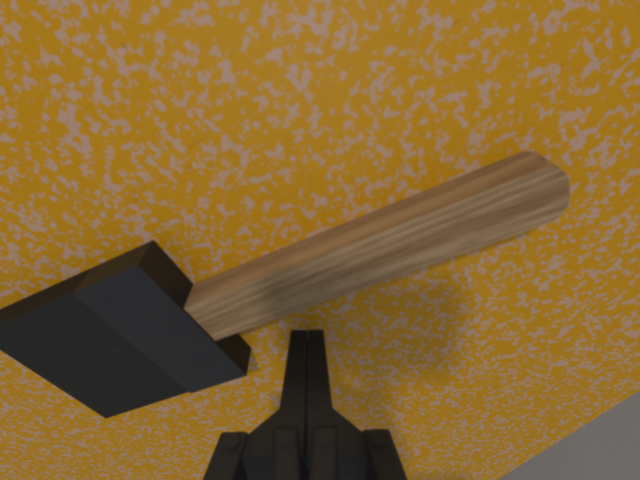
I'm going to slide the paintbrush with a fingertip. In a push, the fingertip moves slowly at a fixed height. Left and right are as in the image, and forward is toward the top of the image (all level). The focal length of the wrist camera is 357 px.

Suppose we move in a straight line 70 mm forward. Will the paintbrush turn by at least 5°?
Yes

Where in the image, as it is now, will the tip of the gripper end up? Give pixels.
(303, 187)
